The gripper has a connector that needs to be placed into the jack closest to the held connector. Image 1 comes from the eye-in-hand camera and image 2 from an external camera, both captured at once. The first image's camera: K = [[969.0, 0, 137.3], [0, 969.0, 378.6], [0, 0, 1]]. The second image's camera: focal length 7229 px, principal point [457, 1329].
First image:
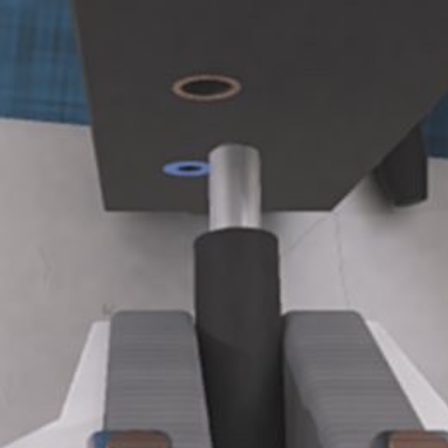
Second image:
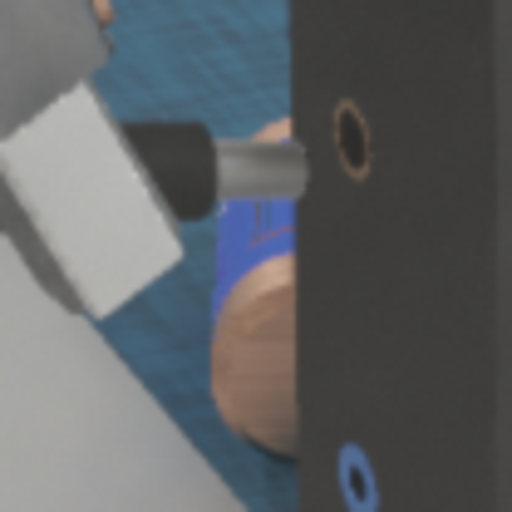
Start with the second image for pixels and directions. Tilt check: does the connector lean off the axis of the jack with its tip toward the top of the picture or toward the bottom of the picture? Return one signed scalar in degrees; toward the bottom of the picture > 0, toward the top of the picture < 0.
10
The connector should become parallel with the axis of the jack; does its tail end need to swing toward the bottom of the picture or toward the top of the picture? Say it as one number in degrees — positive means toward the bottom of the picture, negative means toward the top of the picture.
10
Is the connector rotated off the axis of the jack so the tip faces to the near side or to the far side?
far side
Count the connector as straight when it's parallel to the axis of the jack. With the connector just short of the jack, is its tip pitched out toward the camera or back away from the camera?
Back away from the camera
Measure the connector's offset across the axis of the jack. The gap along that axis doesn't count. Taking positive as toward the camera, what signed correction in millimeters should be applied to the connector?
-2.6 mm
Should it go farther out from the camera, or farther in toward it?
Farther out from the camera, 2.6 mm.
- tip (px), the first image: [233, 149]
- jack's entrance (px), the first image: [206, 87]
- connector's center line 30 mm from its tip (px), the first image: [240, 415]
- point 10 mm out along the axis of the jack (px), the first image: [206, 177]
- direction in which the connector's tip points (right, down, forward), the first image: [0.00, -0.97, 0.23]
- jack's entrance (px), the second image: [352, 140]
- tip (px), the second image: [301, 169]
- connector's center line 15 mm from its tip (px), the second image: [157, 171]
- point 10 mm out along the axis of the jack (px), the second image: [256, 161]
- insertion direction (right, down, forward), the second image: [0.89, -0.26, 0.38]
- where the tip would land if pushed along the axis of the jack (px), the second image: [367, 154]
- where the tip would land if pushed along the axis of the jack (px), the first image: [233, 88]
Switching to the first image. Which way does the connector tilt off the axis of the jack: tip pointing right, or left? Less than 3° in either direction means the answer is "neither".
neither
